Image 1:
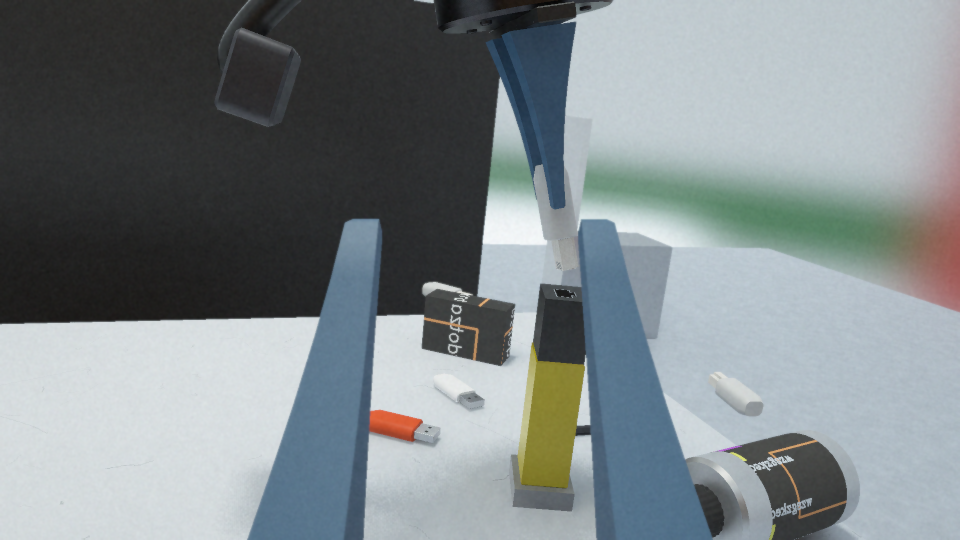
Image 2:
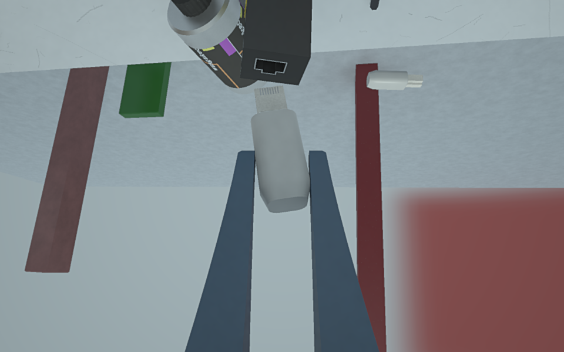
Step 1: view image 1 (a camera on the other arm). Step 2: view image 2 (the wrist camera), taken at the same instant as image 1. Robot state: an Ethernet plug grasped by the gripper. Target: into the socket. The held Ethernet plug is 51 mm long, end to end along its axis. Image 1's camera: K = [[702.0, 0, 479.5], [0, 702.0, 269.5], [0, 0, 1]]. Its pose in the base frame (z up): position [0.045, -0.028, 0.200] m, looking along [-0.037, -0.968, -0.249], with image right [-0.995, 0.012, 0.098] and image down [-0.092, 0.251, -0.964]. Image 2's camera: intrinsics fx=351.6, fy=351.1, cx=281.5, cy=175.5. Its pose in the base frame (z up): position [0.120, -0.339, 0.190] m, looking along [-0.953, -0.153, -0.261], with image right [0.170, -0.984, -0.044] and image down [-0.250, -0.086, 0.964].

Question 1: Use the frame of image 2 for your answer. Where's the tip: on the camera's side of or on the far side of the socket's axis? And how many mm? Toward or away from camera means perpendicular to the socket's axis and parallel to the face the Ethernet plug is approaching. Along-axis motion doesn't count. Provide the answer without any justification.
camera's side, 0.1 mm
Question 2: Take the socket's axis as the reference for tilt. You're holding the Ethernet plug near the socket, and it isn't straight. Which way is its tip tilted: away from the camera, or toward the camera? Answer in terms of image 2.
away
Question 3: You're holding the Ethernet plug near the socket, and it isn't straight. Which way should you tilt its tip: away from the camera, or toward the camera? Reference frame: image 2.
toward
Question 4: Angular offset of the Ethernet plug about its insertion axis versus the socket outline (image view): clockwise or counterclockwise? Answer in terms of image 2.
counterclockwise
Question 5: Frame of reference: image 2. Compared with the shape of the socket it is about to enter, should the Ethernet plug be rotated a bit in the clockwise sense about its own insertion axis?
Yes
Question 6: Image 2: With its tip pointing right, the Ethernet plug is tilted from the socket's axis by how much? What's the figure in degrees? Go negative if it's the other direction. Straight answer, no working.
-10
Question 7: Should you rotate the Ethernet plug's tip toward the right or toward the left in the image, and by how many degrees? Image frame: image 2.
Toward the right, 10°
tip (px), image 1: [566, 268]
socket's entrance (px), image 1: [563, 293]
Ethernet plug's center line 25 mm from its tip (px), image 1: [557, 217]
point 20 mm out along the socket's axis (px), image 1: [568, 253]
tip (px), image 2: [268, 92]
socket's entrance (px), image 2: [270, 65]
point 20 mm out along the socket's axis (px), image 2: [267, 109]
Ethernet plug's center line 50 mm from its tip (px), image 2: [287, 203]
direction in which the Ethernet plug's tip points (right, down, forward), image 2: [-0.14, -0.86, 0.48]
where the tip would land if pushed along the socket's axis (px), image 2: [270, 65]
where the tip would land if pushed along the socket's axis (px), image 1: [562, 293]
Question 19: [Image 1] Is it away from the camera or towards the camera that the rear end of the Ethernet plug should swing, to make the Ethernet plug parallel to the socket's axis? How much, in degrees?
towards, 6 degrees
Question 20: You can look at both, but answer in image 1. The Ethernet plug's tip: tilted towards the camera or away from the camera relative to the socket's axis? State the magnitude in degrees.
towards, 6 degrees
